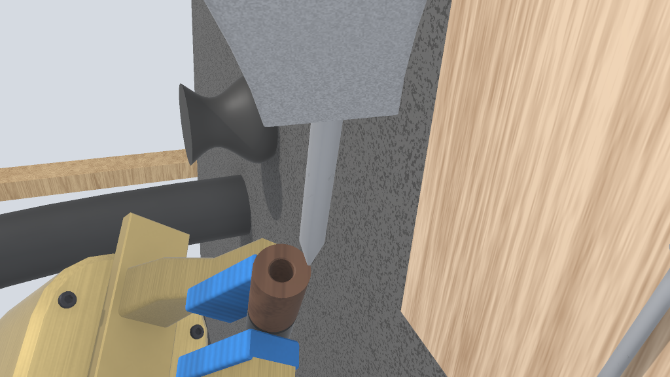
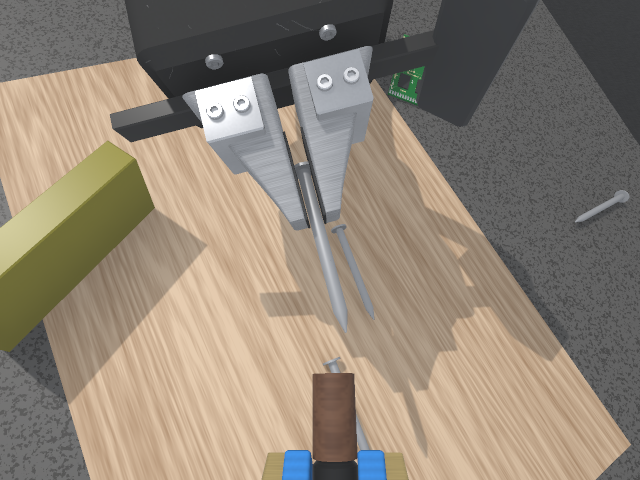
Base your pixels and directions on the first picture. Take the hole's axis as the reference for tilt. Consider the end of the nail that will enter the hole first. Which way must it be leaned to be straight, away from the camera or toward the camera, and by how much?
Away from the camera, 12°

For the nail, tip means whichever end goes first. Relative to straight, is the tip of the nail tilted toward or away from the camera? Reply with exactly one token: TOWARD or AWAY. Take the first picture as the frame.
TOWARD

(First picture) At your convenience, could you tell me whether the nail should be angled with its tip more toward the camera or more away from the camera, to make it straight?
Away

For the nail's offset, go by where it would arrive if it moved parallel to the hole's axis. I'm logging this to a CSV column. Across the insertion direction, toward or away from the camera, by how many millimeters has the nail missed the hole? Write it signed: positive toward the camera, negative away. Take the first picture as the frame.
2.9

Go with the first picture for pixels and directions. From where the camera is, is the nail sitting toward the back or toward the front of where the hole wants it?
front

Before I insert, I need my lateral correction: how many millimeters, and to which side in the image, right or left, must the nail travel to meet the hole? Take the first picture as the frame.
4.4 mm, left

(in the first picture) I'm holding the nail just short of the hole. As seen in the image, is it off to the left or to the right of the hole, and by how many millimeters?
To the right, 4.4 mm

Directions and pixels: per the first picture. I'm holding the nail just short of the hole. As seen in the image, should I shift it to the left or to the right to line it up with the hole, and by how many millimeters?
To the left, 4.4 mm

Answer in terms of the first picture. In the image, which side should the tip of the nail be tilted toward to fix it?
Left

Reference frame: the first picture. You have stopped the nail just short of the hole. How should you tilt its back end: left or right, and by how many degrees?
Right, 6°

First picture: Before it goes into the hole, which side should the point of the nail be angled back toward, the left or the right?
It should be angled back toward the left.
